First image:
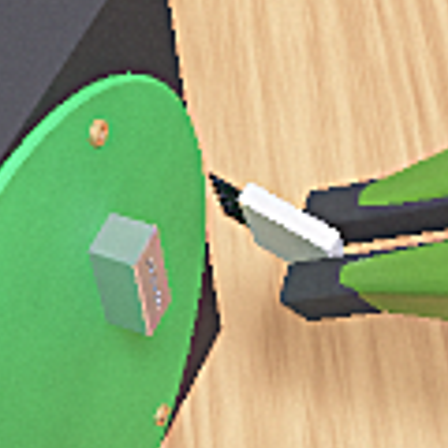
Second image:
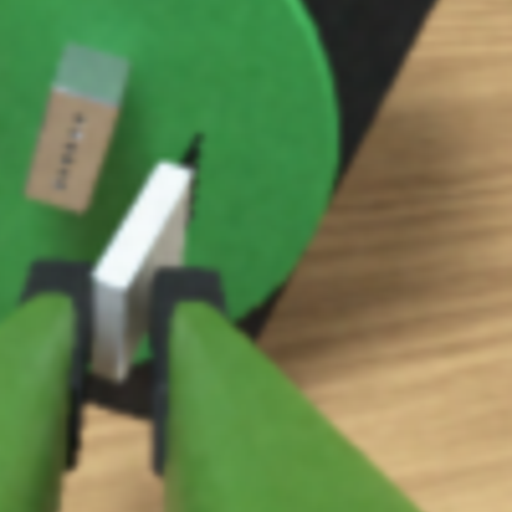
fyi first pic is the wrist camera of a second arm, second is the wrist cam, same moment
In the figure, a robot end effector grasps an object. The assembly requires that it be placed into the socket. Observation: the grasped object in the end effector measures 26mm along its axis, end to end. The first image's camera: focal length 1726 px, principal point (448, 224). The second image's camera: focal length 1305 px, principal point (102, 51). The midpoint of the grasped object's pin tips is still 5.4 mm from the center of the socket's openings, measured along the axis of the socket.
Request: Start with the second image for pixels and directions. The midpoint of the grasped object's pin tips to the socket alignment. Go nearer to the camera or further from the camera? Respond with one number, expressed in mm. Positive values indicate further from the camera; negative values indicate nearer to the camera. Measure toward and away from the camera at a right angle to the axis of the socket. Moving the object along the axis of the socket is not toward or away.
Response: 8
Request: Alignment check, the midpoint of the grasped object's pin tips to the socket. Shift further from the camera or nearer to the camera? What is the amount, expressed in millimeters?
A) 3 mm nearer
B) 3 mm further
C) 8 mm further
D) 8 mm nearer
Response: C
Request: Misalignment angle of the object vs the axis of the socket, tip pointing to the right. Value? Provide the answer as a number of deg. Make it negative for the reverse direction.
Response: 14
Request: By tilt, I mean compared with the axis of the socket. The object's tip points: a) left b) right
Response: b
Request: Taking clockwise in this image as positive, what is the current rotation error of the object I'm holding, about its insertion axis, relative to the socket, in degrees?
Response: -11°
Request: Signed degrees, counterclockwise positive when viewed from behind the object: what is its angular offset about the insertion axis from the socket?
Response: +11
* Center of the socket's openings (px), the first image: (154, 283)
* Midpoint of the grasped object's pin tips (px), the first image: (216, 193)
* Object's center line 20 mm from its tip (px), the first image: (313, 248)
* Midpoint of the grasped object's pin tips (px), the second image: (195, 174)
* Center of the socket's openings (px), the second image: (68, 153)
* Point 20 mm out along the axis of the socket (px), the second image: (33, 277)
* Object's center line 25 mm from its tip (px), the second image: (109, 327)
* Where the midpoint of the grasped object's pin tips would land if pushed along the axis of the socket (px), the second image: (201, 142)
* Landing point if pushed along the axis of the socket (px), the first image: (187, 184)
